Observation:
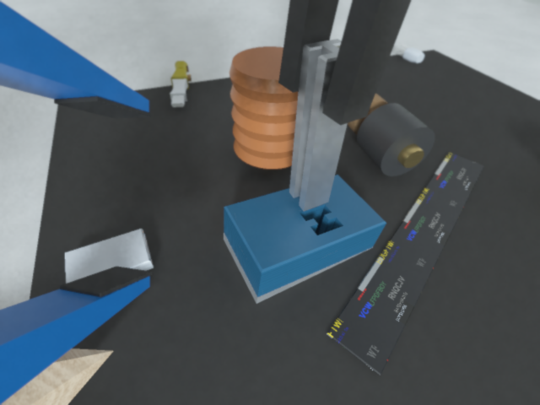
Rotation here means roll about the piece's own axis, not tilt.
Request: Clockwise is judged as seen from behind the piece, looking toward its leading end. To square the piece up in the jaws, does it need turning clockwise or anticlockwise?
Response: anticlockwise
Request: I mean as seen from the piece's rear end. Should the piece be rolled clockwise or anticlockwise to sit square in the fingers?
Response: anticlockwise
